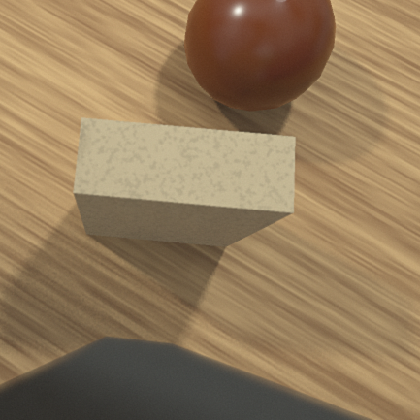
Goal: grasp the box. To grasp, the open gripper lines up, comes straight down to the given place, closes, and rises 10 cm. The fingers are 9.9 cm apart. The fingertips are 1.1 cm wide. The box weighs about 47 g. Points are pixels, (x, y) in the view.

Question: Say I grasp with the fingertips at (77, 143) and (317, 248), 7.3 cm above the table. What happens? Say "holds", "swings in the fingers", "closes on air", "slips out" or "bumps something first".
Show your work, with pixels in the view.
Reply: Way in: clear.
The fingers overlap it by 2.6 cm from their tips.
Width at the pads: 7.6 cm
Once gripped, the pads press on it head-on.
Weight: about 47 g
Center of mass: (168, 195), 0.1 cm horizontally from the middle of where it's gripped
The pads can hold that.
Answer: holds
